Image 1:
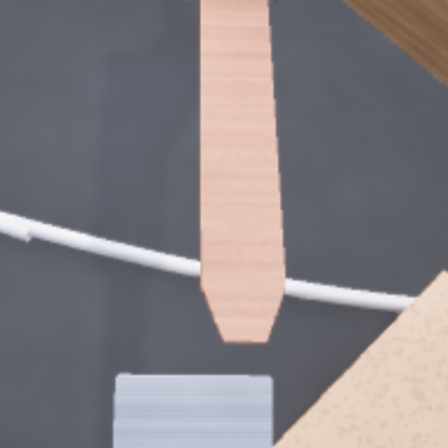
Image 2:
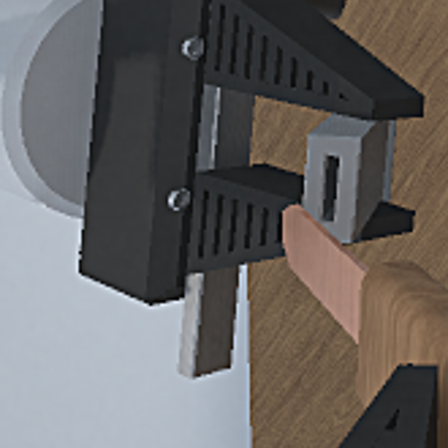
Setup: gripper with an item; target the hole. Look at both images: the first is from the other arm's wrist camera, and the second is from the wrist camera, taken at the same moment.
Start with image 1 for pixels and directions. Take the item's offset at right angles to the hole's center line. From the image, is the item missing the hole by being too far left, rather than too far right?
No
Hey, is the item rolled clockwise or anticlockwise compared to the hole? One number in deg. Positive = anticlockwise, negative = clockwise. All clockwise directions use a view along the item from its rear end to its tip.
+3
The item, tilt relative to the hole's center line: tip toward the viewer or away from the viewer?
Toward
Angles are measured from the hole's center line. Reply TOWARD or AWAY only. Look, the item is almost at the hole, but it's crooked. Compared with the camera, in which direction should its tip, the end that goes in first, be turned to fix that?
AWAY
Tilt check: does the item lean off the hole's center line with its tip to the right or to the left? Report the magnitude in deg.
Right, 2 degrees
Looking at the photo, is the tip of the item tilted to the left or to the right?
To the right.
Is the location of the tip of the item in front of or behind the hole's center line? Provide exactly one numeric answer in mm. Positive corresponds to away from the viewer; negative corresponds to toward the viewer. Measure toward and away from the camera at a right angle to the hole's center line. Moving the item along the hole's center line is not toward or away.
-7.2
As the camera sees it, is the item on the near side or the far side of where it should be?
the near side
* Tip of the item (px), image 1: [245, 342]
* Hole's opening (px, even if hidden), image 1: [195, 377]
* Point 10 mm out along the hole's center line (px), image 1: [196, 298]
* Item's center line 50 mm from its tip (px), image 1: [235, 51]
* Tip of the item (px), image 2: [284, 225]
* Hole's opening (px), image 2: [330, 189]
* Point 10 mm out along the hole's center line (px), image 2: [319, 201]
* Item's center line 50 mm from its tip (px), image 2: [358, 301]
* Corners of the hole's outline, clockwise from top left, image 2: [327, 156], [339, 157], [333, 222], [321, 221]
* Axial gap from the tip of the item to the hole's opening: 3.8 mm
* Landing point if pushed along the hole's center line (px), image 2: [288, 220]
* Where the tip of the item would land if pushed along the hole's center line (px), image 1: [245, 374]
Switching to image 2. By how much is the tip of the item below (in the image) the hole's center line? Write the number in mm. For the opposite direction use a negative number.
+5.6
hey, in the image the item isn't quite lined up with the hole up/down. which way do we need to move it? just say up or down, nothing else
up
